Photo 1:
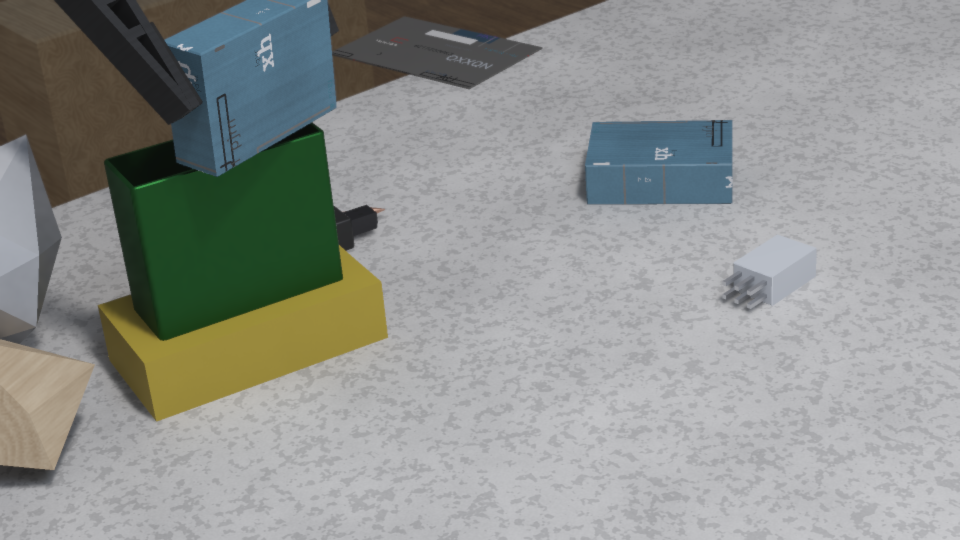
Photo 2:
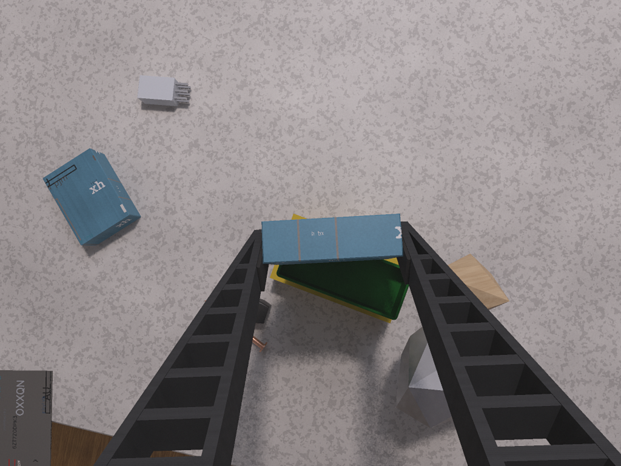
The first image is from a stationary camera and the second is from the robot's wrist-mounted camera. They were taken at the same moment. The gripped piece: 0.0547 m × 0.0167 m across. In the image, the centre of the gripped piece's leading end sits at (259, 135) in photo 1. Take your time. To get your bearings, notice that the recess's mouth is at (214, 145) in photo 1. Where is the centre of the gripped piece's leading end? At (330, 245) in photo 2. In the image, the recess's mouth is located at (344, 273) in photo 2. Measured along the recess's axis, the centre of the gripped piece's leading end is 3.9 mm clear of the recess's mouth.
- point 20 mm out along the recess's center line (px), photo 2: (345, 276)
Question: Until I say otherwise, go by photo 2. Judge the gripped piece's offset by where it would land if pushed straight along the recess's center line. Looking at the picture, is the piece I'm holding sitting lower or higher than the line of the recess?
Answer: higher
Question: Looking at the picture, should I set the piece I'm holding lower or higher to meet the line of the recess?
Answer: lower
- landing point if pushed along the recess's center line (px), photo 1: (260, 147)
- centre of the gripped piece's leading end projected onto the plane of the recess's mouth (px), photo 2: (330, 245)
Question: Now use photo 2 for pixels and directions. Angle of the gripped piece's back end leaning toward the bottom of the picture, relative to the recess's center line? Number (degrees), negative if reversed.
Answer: -3
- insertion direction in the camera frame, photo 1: [0.07, 0.87, 0.49]
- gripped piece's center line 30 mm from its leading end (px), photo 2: (331, 240)
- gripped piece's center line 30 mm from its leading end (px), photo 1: (248, 46)
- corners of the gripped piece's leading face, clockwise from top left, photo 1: (179, 163), (297, 97), (334, 109), (217, 177)
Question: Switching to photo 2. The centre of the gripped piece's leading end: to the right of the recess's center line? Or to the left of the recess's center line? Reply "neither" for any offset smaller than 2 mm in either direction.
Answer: left
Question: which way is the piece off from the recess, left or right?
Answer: left
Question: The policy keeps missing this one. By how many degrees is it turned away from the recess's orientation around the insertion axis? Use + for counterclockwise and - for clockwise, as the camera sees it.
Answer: 23°
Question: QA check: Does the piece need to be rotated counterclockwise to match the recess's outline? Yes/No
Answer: No
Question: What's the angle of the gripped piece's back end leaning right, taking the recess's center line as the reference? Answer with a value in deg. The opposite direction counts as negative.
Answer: 0
